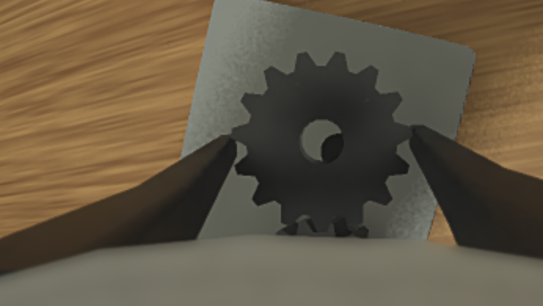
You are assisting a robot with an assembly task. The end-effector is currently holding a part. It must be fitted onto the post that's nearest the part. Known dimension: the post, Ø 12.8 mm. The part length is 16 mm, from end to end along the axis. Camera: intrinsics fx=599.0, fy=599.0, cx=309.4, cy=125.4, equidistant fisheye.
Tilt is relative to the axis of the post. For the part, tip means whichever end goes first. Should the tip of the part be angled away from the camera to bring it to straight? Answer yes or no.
no
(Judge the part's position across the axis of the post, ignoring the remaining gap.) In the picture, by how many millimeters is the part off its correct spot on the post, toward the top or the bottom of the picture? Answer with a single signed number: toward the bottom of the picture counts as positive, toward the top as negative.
-5 mm
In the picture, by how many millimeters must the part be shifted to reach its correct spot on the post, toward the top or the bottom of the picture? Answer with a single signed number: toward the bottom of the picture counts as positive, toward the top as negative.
+5 mm
